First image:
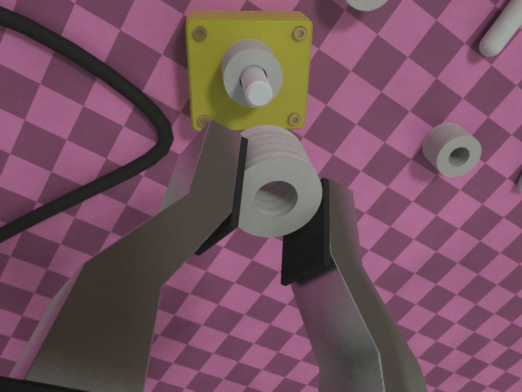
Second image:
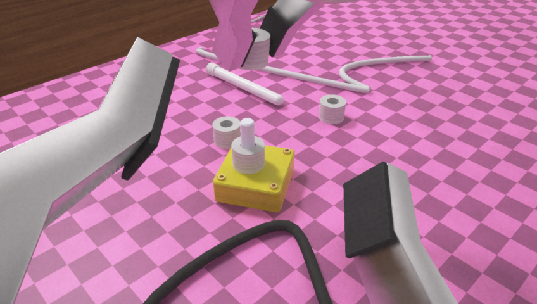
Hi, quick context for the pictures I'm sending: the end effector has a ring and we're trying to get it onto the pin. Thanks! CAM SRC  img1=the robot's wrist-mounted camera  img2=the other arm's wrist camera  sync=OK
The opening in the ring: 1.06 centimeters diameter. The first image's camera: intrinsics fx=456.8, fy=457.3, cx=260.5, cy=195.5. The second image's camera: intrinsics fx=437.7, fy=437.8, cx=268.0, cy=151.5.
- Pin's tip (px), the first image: [259, 95]
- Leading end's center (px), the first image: [263, 163]
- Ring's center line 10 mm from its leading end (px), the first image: [270, 183]
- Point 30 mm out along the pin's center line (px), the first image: [271, 128]
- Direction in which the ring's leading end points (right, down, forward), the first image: [-0.17, -0.56, 0.81]
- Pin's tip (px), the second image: [247, 121]
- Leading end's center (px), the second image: [249, 62]
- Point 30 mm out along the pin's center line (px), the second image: [245, 80]
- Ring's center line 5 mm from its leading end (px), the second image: [249, 54]
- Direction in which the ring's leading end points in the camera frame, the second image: [-0.07, 0.82, 0.57]
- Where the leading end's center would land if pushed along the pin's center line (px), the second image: [251, 125]
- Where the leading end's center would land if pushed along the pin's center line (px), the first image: [247, 106]
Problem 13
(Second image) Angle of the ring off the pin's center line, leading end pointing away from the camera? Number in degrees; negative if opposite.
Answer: -2
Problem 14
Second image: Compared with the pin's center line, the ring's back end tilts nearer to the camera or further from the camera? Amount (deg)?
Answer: 2° further
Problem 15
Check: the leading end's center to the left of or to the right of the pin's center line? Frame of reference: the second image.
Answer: Right
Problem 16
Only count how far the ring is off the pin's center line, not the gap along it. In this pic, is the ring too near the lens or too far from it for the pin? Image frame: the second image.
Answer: Too near
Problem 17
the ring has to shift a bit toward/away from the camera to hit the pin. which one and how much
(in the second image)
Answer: away, 5.2 mm
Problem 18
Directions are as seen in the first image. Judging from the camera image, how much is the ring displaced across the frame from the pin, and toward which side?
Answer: 5.2 mm toward the left
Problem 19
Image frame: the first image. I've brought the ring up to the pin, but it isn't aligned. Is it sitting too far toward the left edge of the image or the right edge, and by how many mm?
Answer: The left edge, 5.2 mm
